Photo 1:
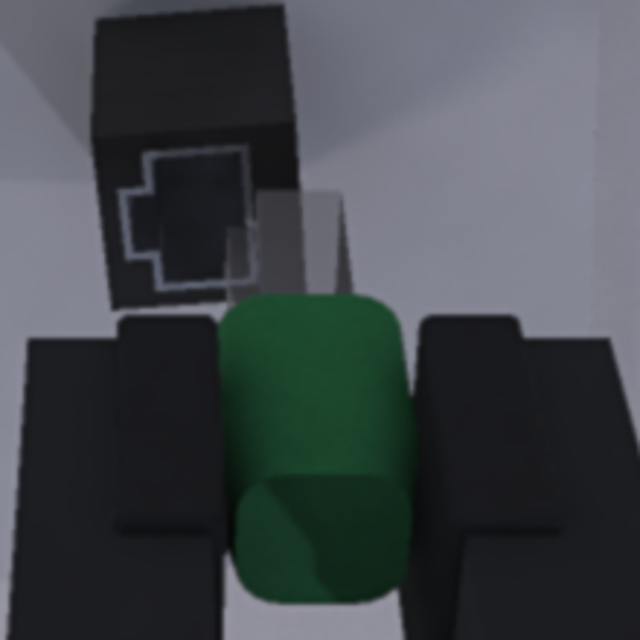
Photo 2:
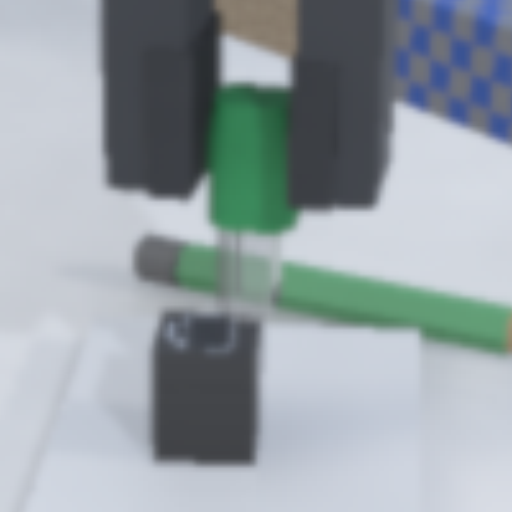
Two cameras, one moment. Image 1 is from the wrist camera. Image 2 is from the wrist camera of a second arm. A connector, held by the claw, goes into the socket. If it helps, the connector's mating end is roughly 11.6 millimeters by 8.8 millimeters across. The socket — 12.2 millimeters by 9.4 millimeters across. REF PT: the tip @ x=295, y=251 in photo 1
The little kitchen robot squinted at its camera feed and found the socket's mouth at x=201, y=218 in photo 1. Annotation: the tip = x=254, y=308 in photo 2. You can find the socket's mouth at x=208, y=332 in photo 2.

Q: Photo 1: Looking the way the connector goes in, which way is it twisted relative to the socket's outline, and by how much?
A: Clockwise, 5°
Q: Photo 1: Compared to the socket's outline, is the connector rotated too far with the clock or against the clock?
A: with
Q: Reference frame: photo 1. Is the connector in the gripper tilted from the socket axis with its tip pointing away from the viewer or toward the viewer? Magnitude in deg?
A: 0°
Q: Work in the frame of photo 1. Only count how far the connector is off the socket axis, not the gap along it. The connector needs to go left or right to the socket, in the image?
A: Left
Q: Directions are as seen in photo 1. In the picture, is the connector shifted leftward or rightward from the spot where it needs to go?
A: It's shifted rightward.
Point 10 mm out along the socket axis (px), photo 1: x=203, y=289
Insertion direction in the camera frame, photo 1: [0.00, -0.59, 0.80]
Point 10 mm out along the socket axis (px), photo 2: x=207, y=274
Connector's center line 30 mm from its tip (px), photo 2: x=256, y=125
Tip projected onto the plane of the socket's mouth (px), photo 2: x=254, y=336
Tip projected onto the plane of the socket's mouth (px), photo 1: x=292, y=218
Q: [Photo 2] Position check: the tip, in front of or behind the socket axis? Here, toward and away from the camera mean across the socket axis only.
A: In front
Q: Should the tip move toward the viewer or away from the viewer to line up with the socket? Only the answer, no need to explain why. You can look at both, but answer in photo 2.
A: Away
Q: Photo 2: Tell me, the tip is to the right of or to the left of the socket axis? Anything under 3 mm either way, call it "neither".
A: Right
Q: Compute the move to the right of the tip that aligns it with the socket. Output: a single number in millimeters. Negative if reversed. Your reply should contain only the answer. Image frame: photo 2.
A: -7
